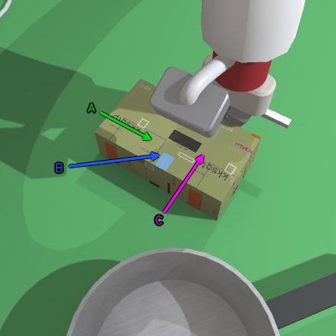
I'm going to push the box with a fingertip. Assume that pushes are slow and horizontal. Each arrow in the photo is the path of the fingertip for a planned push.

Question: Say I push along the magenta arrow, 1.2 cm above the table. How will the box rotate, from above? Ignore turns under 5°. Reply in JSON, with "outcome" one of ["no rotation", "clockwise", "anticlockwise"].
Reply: {"outcome": "anticlockwise"}
